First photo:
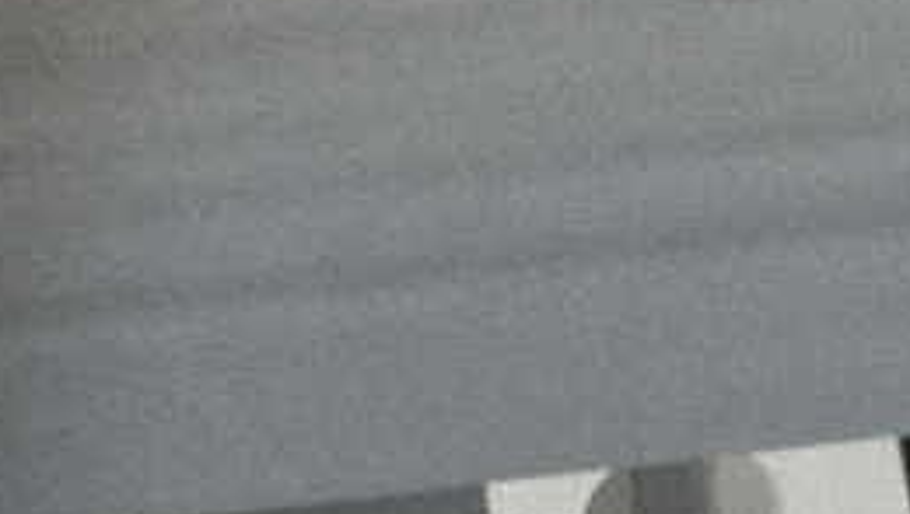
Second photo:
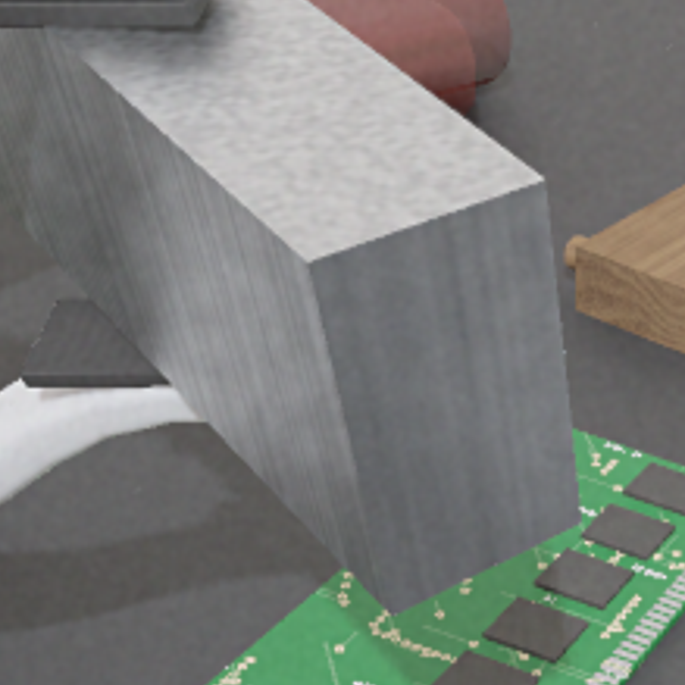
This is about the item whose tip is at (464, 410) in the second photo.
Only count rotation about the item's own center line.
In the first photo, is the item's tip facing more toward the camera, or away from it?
away
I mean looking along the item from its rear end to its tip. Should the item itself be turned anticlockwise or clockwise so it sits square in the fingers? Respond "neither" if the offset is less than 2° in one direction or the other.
clockwise
